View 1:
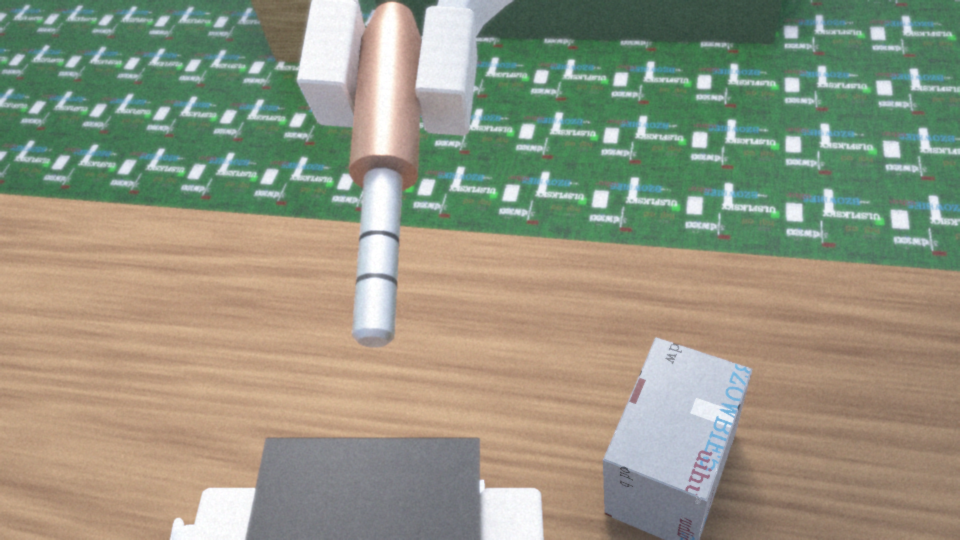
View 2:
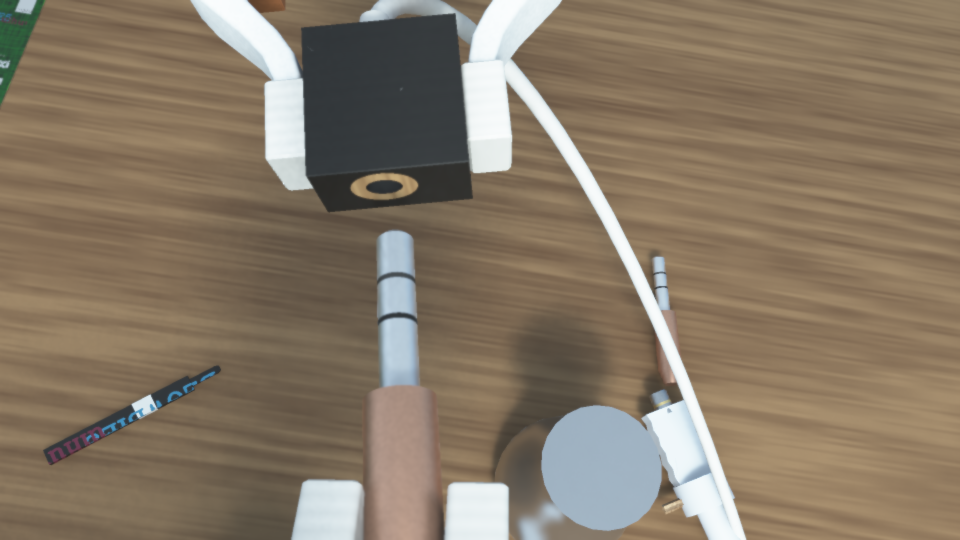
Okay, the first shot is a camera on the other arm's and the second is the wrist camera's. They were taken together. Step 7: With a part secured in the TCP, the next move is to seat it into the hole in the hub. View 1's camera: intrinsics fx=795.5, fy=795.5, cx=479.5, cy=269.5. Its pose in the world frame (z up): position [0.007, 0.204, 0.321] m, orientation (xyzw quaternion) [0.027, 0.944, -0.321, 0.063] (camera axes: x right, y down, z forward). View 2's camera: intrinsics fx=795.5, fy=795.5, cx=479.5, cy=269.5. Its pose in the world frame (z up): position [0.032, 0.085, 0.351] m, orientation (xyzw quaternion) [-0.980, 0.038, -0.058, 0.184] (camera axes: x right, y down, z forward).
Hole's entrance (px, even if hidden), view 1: (390, 465)
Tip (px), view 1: (372, 342)
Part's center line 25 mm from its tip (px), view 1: (382, 200)
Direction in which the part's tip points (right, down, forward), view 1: [0.00, 0.89, -0.46]
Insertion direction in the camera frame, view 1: [0.00, 0.74, -0.67]
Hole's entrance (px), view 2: (384, 186)
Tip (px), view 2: (394, 236)
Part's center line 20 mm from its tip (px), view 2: (398, 340)
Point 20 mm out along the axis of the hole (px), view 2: (390, 287)
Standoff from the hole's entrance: 14.2 mm
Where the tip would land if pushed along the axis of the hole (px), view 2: (390, 161)
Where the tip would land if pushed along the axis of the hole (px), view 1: (363, 424)
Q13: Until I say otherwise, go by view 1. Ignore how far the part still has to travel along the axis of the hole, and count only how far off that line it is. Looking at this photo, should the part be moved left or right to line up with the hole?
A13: It should be moved right.
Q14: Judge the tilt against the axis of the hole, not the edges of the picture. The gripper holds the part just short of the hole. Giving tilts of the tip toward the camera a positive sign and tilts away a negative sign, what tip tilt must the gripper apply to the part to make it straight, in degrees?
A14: +15°
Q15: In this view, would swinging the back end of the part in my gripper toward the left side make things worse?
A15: Yes
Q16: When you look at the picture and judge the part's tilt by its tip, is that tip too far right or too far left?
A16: The tip is too far right.
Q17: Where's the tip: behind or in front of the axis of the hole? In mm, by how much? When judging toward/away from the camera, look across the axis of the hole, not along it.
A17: 10.9 mm in front
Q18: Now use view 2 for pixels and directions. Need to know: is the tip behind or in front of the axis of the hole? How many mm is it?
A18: 11.6 mm in front
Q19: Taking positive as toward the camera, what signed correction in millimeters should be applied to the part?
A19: -11.6 mm
